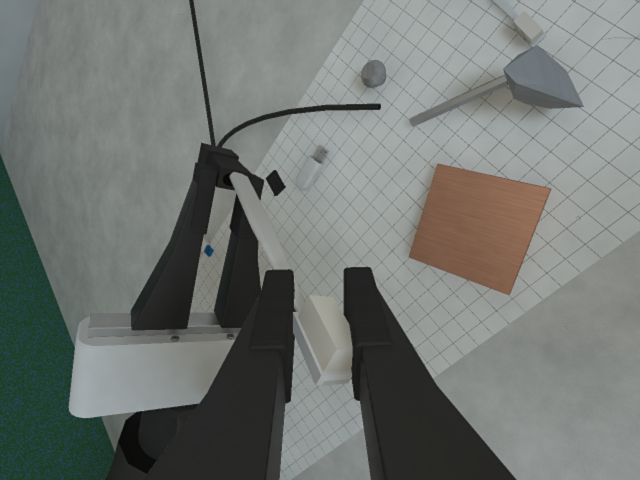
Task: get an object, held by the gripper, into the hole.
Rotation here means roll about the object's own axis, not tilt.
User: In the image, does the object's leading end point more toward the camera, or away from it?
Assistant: Away
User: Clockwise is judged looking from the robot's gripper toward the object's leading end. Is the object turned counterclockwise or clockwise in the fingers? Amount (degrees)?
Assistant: 27° clockwise
